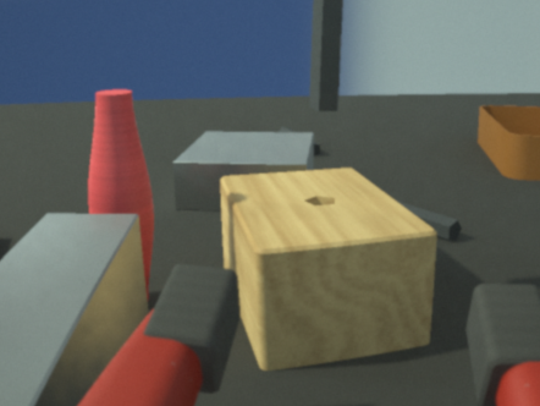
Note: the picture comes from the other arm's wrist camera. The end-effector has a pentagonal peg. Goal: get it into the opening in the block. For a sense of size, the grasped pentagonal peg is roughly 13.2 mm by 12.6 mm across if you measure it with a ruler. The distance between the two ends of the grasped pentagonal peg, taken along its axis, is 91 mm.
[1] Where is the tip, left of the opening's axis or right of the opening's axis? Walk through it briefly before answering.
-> Tip at [325, 108], opening at [320, 200]
Gap along the axis ≈ 42.3 mm
Pushed straight in, it lands at [324, 200]
Its miss has a component of 3.6 px right
Scale that way ≈ 2.21 px/mm
Offset = 3.6 / 2.21 = 1.6 mm
So: Right

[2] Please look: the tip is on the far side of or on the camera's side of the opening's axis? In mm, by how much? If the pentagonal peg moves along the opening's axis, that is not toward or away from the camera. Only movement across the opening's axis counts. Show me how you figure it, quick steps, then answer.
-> Tip at [325, 108], opening at [320, 200]
Gap along the axis ≈ 42.3 mm
Pushed straight in, it lands at [324, 200]
Its miss has a component of 0.5 px away from the camera
Scale that way ≈ 0.66 px/mm
Offset = 0.5 / 0.66 = 0.8 mm
So: Far side, 0.8 mm

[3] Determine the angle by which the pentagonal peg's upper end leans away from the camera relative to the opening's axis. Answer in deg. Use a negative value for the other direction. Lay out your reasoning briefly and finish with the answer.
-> If it were straight, the pentagonal peg would be seen about 81° from end-on
It's seen about 75° from end-on
Its upper end leans 81 - 75 = 6° towards the camera, so its tip points away from the camera
So: -6

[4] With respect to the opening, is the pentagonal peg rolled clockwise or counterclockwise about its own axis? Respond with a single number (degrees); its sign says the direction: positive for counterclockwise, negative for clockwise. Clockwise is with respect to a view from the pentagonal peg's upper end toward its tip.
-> -3

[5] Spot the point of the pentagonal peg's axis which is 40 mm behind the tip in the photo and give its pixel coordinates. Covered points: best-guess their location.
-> [328, 17]

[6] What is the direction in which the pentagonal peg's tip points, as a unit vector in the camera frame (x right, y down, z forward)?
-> [-0.05, 0.96, 0.28]

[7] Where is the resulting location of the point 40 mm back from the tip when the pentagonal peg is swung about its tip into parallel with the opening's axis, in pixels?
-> [325, 16]

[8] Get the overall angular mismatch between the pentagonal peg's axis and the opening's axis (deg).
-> 6°
